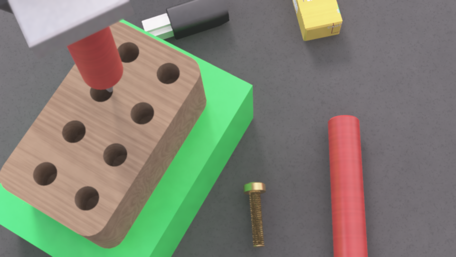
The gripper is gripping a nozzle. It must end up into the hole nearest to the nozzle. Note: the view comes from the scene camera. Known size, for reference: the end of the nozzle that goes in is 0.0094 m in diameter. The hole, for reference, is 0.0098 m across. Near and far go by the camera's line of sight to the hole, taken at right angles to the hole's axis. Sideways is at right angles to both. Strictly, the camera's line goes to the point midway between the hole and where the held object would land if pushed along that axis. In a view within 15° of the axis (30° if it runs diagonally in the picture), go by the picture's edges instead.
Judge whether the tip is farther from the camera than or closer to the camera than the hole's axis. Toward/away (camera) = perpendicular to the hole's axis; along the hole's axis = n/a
closer
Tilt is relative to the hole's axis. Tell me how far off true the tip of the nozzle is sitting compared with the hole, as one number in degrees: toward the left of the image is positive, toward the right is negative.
4°
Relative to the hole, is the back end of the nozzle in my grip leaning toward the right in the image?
Yes
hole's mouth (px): x=101, y=91
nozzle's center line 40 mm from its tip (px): x=90, y=41
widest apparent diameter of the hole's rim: 24 px
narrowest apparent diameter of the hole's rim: 21 px
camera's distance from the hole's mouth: 25.9 cm
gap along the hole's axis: 1.2 mm
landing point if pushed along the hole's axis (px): x=111, y=91
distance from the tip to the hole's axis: 4.1 mm
